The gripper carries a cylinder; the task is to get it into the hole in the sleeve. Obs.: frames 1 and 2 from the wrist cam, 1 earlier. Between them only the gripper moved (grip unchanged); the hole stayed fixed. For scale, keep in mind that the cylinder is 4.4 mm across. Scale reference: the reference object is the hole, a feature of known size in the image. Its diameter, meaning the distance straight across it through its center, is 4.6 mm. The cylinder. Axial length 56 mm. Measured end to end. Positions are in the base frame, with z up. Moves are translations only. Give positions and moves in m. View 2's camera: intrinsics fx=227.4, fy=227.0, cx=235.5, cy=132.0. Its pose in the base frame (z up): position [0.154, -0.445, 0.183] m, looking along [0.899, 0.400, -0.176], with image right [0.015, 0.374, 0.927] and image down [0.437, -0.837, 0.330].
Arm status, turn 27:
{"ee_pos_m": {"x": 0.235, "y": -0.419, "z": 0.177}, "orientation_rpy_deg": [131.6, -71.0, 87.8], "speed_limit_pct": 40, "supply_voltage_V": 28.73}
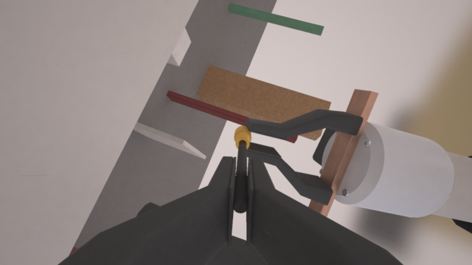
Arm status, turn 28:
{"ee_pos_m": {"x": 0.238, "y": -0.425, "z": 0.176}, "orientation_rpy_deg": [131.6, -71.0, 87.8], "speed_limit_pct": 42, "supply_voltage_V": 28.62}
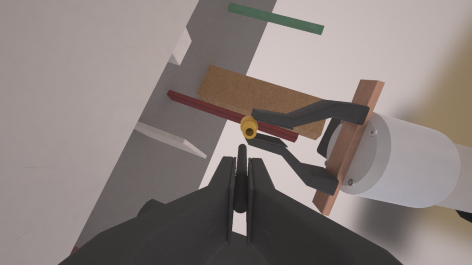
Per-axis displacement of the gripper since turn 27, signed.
{"x": 0.003, "y": -0.006, "z": -0.001}
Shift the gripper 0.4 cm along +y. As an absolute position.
{"x": 0.238, "y": -0.421, "z": 0.176}
